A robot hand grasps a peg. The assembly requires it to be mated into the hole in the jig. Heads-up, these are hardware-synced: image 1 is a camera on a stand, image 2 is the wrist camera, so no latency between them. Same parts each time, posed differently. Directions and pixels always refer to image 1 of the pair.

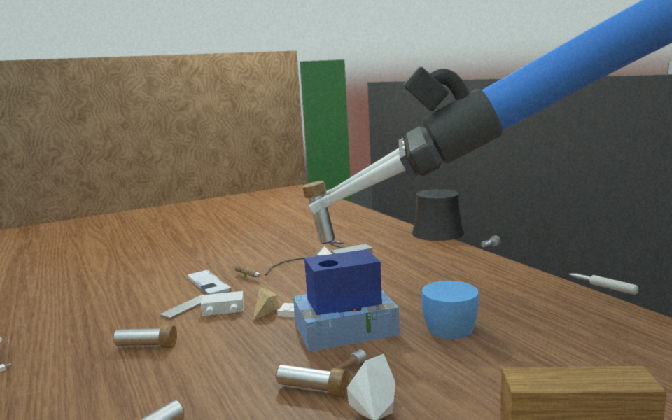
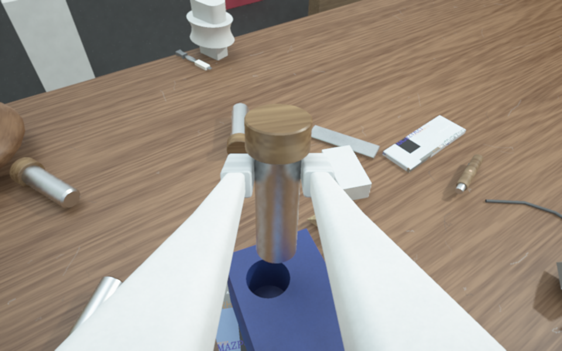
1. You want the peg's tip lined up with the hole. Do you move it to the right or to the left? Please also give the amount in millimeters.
left, 1 mm

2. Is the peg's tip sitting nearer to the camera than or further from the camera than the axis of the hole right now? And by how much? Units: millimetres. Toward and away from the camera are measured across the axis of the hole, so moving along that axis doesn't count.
further, 4 mm

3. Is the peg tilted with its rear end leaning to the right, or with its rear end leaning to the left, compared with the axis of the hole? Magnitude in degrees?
left, 11°

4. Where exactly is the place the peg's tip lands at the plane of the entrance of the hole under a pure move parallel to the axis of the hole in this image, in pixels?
(329, 262)

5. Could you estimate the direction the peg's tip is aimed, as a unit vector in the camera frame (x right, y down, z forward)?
[0.24, 0.95, 0.20]

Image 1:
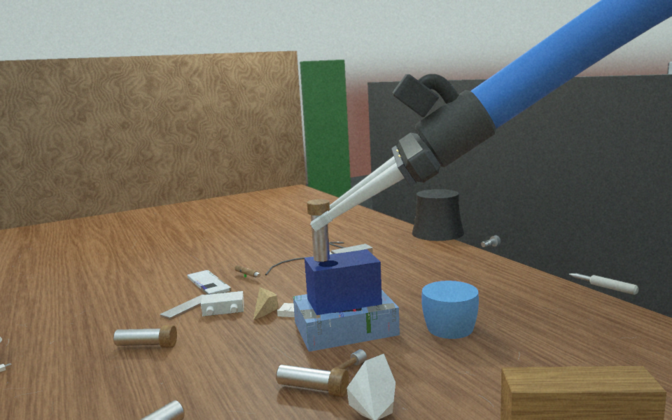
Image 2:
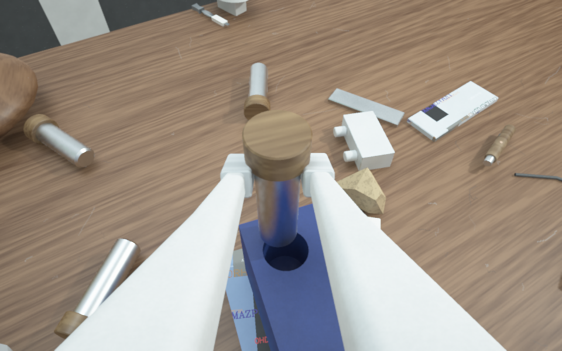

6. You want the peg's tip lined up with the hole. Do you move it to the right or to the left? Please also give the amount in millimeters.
right, 6 mm

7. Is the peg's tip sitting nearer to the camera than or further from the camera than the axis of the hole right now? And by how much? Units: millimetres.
nearer, 3 mm

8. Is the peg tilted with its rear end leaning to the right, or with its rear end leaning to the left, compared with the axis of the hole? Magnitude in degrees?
0°

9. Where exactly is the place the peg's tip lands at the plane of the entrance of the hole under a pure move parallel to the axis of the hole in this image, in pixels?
(322, 264)

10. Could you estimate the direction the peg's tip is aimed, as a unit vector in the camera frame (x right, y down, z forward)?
[0.05, 0.97, 0.24]
